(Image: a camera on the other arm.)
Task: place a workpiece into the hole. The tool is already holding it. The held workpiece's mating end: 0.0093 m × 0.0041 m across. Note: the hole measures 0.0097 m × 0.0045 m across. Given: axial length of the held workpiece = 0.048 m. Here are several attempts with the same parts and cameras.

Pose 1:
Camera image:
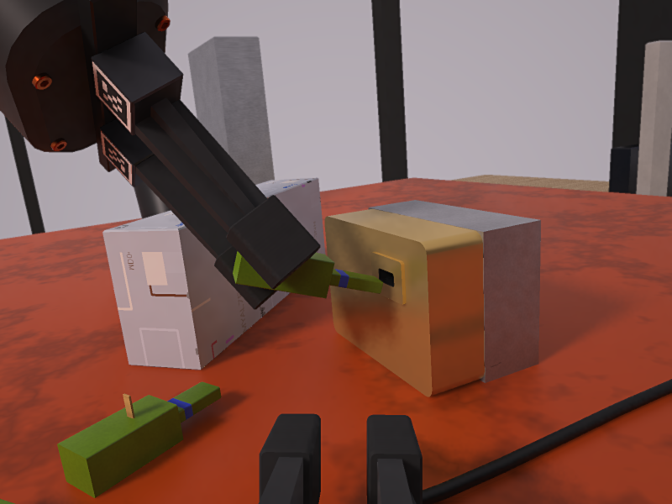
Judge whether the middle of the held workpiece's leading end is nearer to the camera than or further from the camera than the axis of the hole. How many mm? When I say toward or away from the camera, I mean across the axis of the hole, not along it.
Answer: further, 0.6 mm
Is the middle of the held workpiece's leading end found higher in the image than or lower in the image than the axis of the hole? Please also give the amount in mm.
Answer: lower, 1.9 mm
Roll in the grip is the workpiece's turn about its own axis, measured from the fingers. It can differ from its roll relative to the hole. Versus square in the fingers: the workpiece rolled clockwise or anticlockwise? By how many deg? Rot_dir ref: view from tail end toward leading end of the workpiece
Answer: clockwise, 30.5°
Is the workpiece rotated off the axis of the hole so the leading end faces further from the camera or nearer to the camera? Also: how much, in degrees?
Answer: nearer, 4.2°
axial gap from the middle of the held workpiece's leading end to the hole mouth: 3.5 mm

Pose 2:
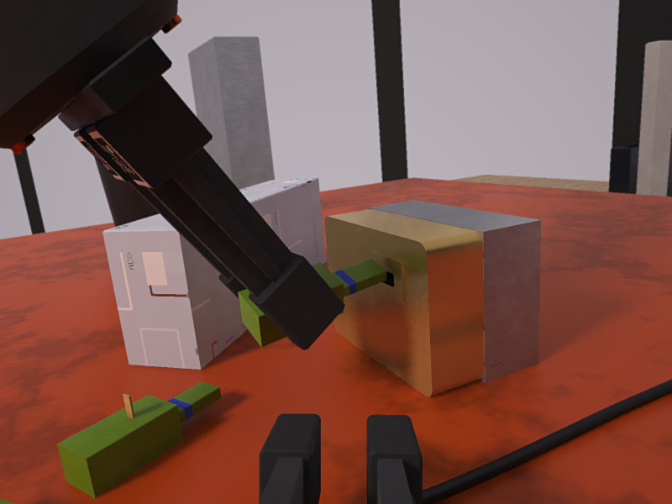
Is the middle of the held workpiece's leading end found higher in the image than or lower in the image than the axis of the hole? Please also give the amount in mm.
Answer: higher, 3.3 mm
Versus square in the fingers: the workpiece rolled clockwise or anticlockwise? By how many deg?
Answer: clockwise, 19.2°
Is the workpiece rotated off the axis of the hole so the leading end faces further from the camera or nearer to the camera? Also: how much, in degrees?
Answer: further, 2.3°
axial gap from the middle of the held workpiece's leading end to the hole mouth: 2.3 mm

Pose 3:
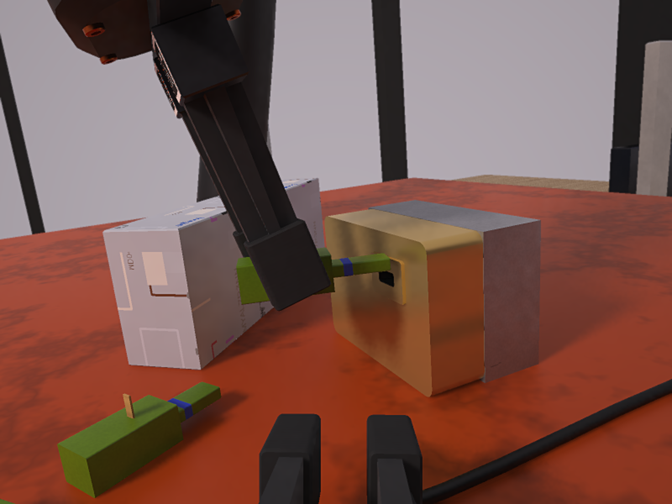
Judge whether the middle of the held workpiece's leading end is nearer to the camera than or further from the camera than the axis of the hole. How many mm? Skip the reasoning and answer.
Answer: nearer, 8.0 mm
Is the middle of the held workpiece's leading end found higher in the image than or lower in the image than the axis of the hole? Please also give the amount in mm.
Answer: higher, 5.1 mm
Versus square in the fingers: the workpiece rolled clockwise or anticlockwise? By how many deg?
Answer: clockwise, 0.8°
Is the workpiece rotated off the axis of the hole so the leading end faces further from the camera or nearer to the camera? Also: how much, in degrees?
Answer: nearer, 17.1°
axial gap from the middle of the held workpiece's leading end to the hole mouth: 2.7 mm

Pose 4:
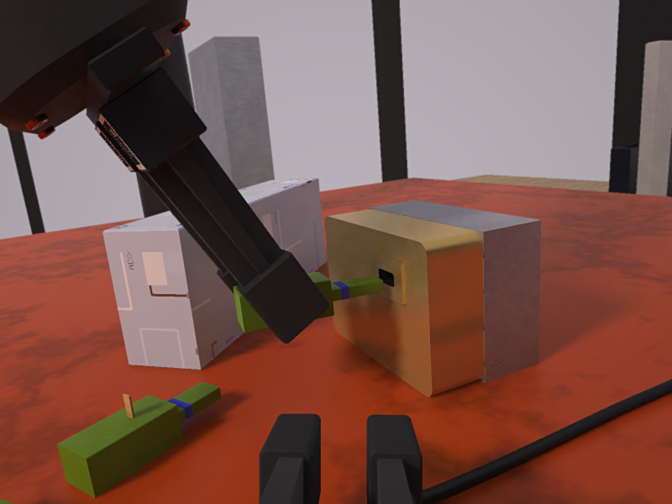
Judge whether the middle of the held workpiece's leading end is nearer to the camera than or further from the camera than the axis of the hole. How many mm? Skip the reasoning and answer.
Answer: further, 1.2 mm
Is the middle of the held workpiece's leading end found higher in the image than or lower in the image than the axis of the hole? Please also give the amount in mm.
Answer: lower, 1.3 mm
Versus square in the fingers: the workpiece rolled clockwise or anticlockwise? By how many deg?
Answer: 0.0°
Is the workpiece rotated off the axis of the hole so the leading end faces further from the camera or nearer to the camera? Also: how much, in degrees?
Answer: nearer, 6.5°
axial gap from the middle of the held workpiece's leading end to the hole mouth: 2.9 mm

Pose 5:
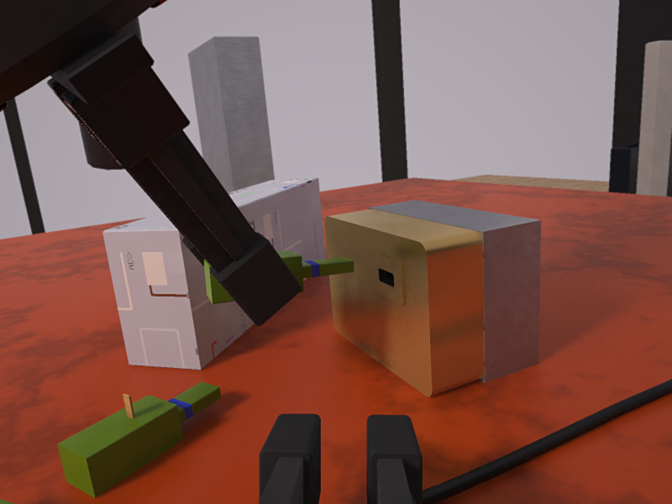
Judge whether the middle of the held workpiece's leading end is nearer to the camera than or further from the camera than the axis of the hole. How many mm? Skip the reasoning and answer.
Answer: further, 5.6 mm
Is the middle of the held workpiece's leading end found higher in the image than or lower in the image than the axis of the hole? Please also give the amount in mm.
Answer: higher, 7.1 mm
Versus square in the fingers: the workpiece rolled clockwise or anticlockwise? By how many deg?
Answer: anticlockwise, 13.5°
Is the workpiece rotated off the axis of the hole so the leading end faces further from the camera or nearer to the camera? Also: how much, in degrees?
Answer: nearer, 3.7°
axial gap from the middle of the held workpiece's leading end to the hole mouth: 9.9 mm

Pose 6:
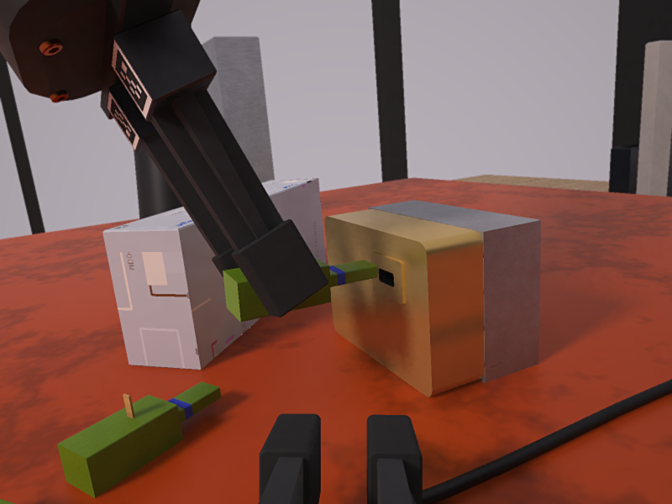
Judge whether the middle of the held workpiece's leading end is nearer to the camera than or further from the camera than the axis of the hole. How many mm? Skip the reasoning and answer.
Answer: nearer, 2.5 mm
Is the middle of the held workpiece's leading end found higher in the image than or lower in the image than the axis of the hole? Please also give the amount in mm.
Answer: higher, 4.1 mm
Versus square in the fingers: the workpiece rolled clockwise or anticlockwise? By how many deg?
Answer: clockwise, 16.3°
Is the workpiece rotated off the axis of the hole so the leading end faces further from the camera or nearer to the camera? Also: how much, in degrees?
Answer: further, 2.3°
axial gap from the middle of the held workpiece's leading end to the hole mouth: 6.2 mm

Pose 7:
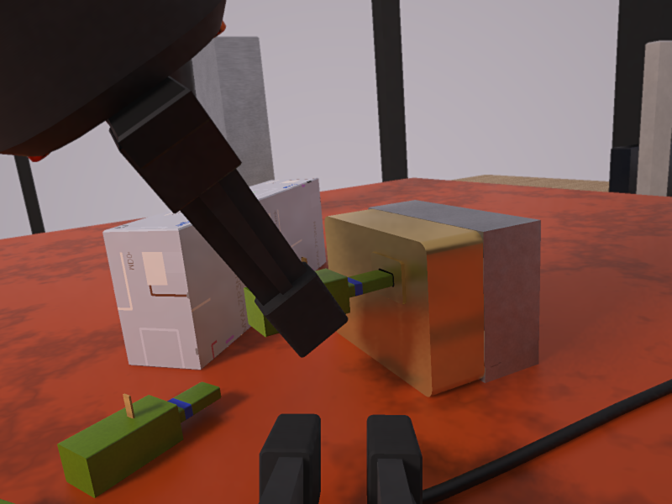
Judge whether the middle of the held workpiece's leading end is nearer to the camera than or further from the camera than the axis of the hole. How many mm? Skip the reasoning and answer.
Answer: nearer, 0.1 mm
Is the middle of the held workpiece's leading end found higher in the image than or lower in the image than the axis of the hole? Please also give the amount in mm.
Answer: 0.0 mm
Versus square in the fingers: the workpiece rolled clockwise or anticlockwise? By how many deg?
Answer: anticlockwise, 13.7°
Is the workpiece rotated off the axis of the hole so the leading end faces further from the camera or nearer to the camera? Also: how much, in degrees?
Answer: further, 4.3°
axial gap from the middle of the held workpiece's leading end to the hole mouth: 0.5 mm

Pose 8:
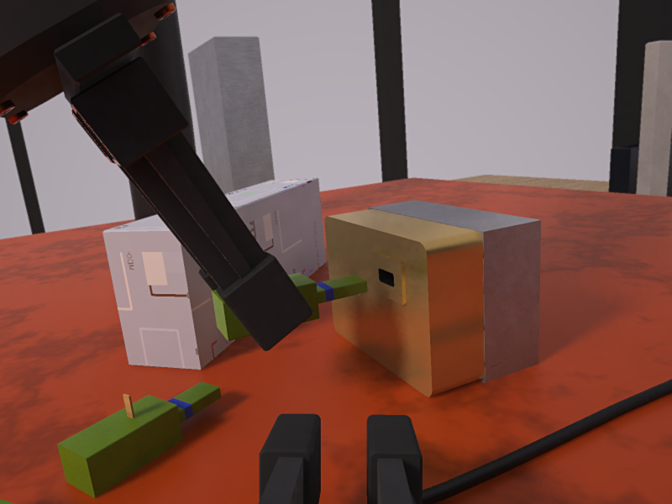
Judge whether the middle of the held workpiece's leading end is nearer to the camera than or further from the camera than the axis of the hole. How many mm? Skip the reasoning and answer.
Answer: 0.0 mm
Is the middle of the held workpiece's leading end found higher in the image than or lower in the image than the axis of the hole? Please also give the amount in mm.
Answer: 0.0 mm
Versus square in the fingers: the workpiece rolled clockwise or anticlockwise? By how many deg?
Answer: 0.0°
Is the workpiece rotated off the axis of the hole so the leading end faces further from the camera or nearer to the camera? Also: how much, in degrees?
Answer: 0.0°
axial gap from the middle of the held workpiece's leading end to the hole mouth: 9.9 mm
